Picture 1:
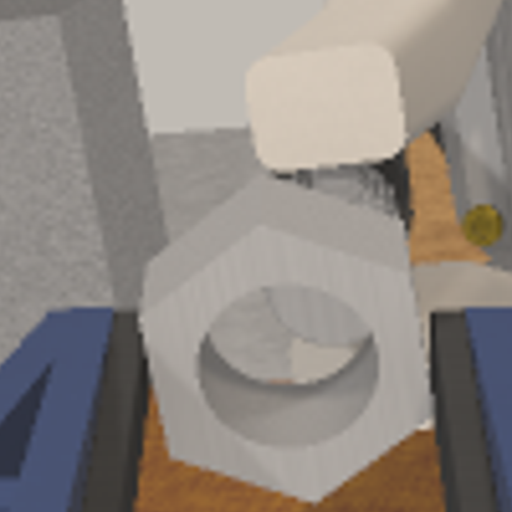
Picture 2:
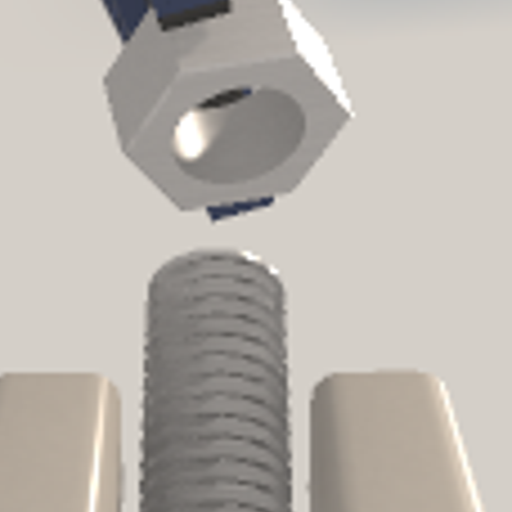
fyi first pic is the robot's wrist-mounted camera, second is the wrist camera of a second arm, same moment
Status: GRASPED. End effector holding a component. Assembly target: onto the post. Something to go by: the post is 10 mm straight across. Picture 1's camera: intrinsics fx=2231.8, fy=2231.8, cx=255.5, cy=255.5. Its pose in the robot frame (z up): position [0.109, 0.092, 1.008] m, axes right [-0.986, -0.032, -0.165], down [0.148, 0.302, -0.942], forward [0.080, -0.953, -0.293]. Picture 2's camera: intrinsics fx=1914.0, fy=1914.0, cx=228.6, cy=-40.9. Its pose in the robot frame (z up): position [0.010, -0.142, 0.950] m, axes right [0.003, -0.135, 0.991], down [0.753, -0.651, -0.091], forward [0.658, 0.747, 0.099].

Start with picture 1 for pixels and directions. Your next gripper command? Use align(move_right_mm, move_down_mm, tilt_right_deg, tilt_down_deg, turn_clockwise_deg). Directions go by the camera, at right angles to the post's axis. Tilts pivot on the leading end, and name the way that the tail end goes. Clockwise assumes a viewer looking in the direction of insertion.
align(2.5, 1.5, -2, -13, 0)
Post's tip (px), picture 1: (332, 280)
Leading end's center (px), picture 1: (288, 307)
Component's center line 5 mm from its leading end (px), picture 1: (288, 342)
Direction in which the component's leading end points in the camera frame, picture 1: [0.01, -0.39, 0.92]
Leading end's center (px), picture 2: (239, 136)
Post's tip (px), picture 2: (215, 290)
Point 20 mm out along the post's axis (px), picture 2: (215, 88)
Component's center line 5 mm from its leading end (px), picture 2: (224, 91)
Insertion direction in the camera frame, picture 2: [0.01, 0.66, -0.75]
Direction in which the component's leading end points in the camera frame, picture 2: [0.23, 0.64, -0.73]
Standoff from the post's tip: 16.9 mm
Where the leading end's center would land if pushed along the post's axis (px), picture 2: (241, 309)
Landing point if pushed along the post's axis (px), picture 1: (296, 259)
